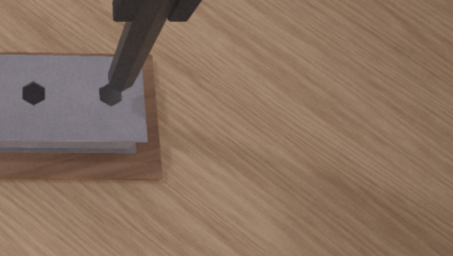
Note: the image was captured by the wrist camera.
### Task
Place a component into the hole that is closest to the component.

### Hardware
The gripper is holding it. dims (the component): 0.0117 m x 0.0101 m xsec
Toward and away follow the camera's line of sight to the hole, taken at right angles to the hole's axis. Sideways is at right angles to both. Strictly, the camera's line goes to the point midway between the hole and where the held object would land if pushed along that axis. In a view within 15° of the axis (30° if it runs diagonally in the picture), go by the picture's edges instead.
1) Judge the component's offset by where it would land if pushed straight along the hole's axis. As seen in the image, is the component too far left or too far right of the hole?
Too far right
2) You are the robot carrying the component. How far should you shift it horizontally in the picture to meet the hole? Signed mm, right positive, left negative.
-1 mm
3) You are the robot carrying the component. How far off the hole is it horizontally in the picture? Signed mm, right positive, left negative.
+1 mm
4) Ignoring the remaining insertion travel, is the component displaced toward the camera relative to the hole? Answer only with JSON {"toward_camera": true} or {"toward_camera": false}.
{"toward_camera": true}
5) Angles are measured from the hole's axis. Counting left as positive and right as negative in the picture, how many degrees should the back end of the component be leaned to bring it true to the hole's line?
-2°
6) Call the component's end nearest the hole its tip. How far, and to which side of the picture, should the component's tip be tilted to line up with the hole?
2° to the left
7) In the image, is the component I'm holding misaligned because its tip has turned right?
Yes
